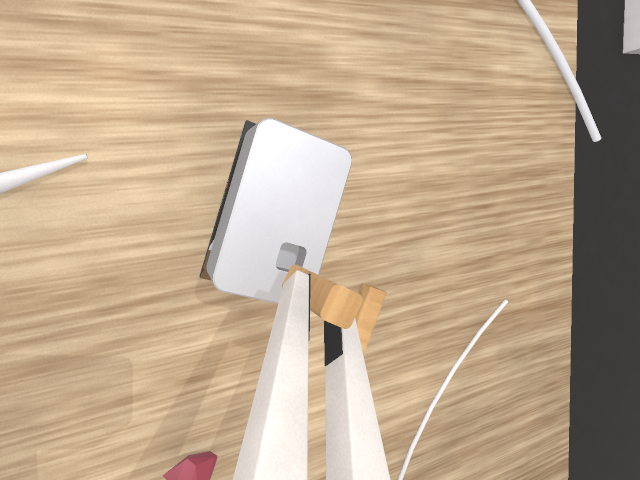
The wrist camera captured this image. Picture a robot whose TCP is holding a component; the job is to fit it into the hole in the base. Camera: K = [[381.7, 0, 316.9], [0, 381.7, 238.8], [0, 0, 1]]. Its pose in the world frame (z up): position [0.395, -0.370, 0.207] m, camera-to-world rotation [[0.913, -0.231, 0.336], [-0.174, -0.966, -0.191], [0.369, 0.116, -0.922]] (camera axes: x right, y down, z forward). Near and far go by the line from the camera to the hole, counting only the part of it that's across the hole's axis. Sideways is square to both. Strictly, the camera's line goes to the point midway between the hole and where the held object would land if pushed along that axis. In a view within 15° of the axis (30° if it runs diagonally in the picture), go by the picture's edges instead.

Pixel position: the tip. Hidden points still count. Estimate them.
(298, 281)

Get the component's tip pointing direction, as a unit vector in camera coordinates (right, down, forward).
[-0.36, -0.08, 0.93]

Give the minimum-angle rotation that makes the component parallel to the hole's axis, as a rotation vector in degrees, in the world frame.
[2, 0, 0]

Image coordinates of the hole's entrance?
(291, 258)

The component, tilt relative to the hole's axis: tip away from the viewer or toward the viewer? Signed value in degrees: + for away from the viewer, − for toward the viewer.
1

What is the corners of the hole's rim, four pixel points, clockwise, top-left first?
(282, 241), (308, 248), (300, 275), (274, 268)

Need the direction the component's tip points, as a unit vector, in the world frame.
[0.00, -0.04, -1.00]

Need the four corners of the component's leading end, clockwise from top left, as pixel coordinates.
(292, 262), (316, 274), (304, 299), (279, 288)

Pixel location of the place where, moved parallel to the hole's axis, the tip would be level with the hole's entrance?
(289, 275)

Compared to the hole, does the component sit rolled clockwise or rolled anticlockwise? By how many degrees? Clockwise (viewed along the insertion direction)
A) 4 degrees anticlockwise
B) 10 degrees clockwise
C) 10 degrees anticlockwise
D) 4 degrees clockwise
B

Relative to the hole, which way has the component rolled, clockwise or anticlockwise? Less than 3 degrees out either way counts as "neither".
Clockwise

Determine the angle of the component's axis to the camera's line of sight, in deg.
21 degrees
